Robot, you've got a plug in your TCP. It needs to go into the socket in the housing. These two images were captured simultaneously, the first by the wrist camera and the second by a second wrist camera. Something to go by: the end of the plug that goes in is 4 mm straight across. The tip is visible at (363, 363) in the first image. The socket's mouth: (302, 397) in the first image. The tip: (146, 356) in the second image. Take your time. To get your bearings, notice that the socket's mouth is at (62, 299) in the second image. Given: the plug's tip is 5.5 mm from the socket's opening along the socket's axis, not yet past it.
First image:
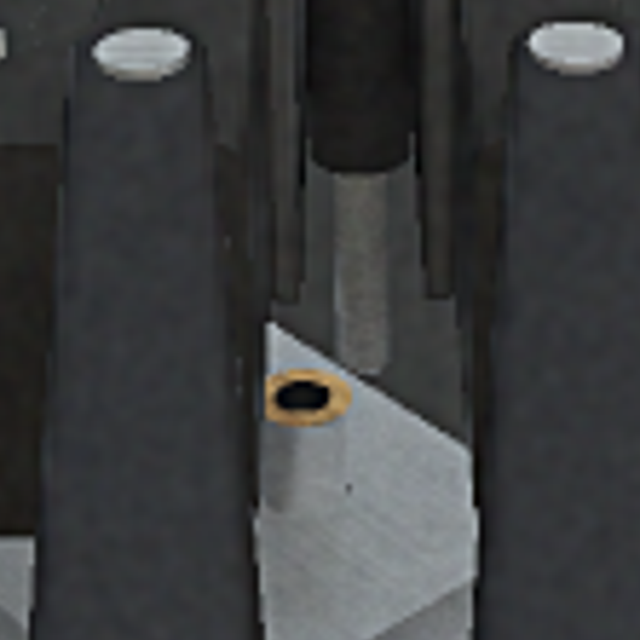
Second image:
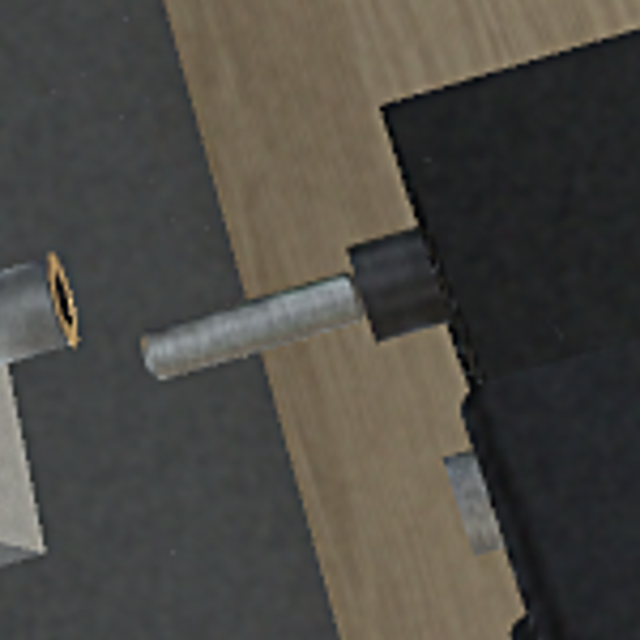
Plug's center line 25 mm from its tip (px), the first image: (358, 63)
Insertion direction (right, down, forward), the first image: [0.02, 0.93, 0.35]
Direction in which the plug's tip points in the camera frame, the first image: [0.02, 0.93, 0.35]
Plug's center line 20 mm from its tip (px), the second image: (385, 287)
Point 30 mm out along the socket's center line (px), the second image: (415, 196)
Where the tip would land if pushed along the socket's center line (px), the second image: (82, 375)
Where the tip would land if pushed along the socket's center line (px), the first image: (364, 424)
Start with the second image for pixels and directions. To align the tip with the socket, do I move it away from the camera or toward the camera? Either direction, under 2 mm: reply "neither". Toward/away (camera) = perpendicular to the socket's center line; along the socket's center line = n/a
neither
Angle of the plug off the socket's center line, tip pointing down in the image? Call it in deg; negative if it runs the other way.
0
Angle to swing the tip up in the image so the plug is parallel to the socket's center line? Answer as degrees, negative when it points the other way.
0
